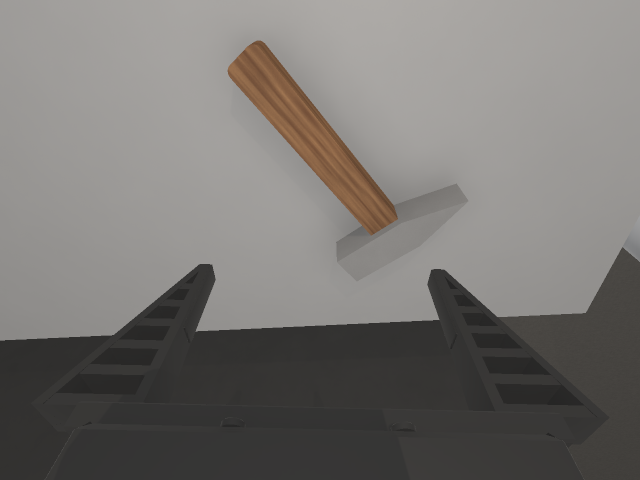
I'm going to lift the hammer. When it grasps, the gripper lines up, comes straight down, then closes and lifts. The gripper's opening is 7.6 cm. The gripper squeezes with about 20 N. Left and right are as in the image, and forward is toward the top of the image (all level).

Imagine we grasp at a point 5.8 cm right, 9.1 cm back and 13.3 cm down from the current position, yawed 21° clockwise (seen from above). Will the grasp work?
Yes.
